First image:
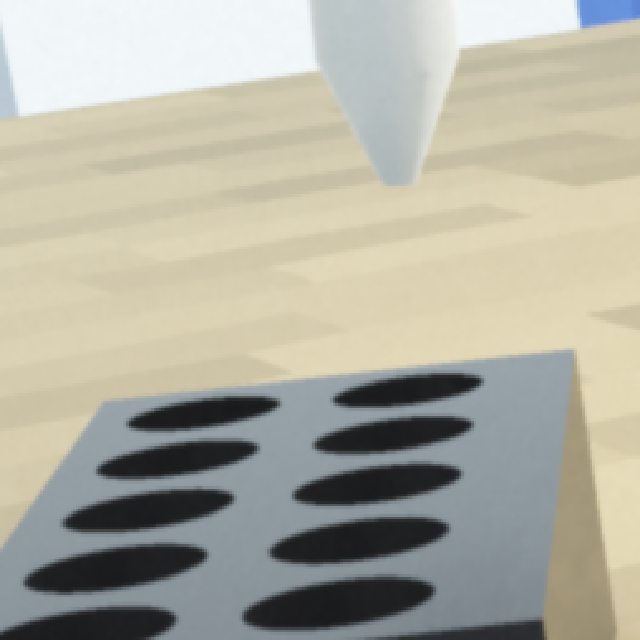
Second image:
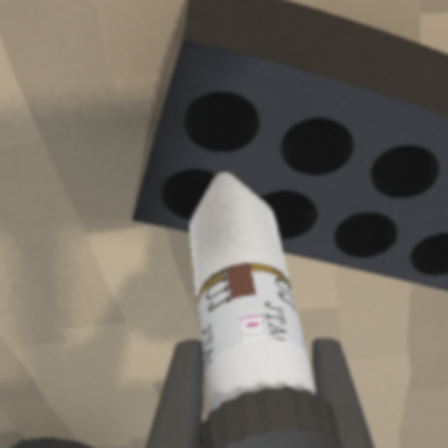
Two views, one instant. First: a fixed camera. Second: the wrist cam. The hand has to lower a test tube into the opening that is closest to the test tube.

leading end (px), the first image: x=399, y=181
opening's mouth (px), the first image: x=407, y=390
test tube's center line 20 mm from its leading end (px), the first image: x=383, y=26
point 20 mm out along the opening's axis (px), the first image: x=382, y=239
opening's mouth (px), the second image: x=221, y=123
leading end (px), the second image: x=224, y=180
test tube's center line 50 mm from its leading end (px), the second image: x=254, y=353
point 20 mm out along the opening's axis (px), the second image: x=219, y=171
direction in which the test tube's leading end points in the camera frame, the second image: [-0.14, -0.77, 0.62]
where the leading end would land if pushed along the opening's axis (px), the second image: x=226, y=113
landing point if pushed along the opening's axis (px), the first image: x=433, y=388
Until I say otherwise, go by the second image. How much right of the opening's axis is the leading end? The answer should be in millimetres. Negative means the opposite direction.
1.1
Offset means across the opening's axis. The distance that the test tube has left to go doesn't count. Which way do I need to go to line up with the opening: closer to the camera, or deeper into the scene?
Deeper into the scene.
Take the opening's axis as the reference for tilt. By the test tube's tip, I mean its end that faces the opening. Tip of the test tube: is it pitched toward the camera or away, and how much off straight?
Away, 3°
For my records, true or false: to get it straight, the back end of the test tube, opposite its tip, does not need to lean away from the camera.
False
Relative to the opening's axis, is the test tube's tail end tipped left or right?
right
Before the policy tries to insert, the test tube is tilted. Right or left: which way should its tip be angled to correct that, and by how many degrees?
Right, 7 degrees
